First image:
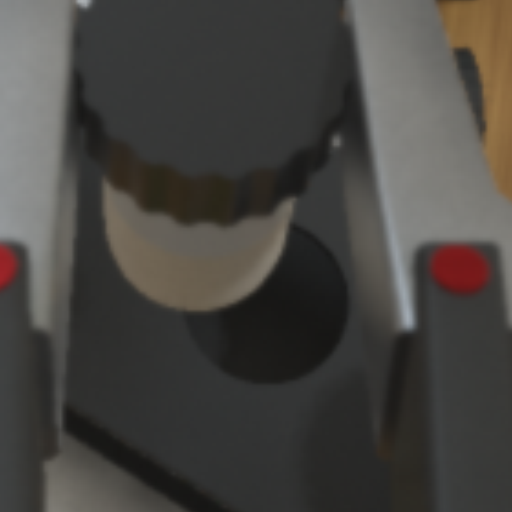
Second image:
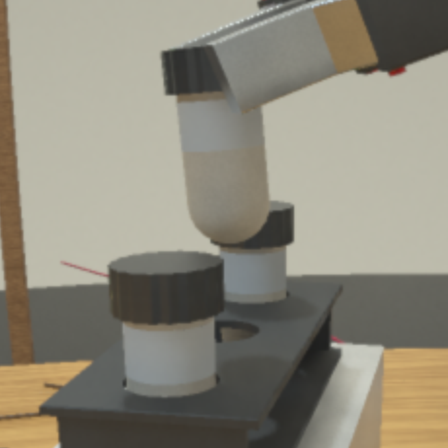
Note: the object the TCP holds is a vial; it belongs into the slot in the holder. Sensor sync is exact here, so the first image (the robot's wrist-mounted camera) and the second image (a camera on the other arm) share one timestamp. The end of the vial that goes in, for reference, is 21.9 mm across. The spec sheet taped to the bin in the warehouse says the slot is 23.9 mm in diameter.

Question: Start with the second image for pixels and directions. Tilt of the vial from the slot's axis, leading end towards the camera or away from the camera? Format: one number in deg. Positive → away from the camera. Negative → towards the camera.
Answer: 0
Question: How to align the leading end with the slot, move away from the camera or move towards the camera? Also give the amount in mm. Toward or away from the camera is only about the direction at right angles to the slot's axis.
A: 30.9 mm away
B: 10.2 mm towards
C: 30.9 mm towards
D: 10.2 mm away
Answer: D
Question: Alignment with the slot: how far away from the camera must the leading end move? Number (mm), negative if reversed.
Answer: +10.2
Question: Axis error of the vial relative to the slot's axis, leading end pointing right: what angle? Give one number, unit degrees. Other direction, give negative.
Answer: +4
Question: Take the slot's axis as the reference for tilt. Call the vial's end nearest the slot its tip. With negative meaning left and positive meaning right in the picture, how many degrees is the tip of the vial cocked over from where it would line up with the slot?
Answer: 4°
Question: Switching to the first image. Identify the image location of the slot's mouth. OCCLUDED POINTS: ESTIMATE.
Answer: (265, 298)
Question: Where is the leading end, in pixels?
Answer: (192, 249)
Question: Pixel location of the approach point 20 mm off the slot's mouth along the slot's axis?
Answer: (275, 256)
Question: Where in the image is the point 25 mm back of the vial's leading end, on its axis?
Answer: (201, 167)
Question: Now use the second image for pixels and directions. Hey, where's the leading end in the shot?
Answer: (232, 242)
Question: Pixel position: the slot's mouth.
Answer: (218, 330)
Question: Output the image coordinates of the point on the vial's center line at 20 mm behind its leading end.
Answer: (225, 169)
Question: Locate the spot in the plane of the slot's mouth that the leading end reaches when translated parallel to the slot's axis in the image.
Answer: (234, 340)
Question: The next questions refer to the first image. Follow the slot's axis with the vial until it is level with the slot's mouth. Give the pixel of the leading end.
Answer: (188, 308)
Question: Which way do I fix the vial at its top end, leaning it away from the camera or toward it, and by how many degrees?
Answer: Toward the camera, 4°
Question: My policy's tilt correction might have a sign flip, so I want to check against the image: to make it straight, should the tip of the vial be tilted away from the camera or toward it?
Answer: The tip should be tilted away from the camera.
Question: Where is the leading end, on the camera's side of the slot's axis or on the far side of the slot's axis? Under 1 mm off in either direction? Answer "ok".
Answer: Camera's side
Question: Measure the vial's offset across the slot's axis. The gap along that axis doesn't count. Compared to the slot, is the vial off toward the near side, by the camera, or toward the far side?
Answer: Toward the near side, 3.3 mm.
